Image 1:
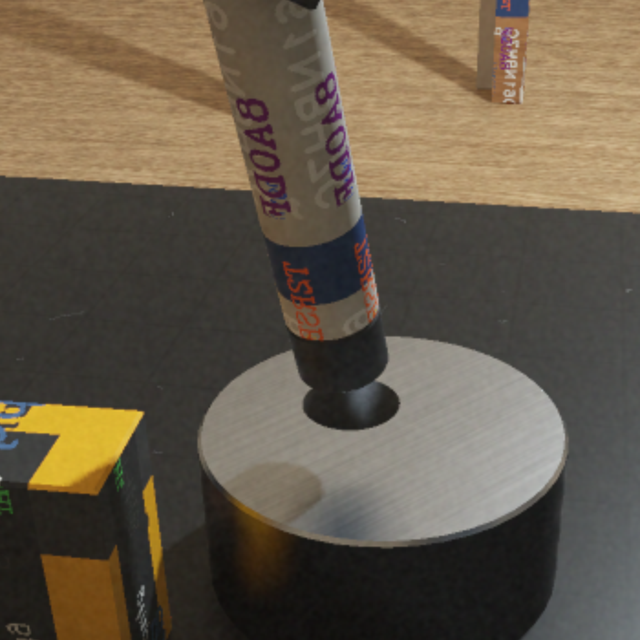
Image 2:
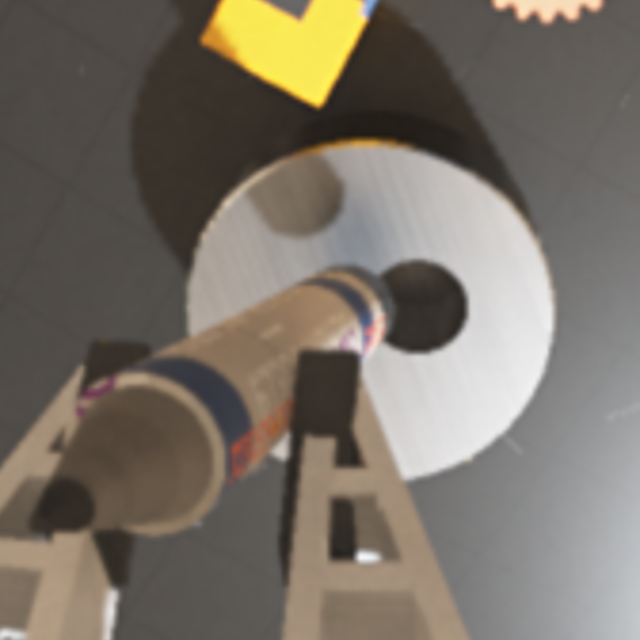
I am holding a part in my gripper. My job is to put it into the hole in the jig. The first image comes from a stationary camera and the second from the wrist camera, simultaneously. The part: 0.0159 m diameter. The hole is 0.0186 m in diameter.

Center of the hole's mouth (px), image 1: (351, 403)
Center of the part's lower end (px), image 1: (344, 365)
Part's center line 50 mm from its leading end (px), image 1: (287, 109)
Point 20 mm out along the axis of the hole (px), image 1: (349, 310)
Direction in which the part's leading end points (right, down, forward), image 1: [0.17, 0.75, 0.63]
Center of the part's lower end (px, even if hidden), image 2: (347, 309)
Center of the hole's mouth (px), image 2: (417, 307)
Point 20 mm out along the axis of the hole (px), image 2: (416, 346)
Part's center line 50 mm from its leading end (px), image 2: (277, 360)
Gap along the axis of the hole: 15.7 mm
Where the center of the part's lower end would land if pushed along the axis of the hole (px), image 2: (353, 281)
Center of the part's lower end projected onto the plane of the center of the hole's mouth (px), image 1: (345, 440)
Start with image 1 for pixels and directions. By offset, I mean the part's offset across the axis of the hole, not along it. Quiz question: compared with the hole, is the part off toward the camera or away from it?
Toward it
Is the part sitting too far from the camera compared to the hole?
No
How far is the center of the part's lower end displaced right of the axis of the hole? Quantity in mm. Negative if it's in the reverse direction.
-1.1
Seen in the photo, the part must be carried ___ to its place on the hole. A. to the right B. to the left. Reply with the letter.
A
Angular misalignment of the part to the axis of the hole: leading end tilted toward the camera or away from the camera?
Away
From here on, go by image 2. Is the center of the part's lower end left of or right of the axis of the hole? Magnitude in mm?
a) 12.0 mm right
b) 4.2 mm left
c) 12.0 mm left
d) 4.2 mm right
c
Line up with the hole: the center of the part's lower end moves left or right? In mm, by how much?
Right, 12.0 mm
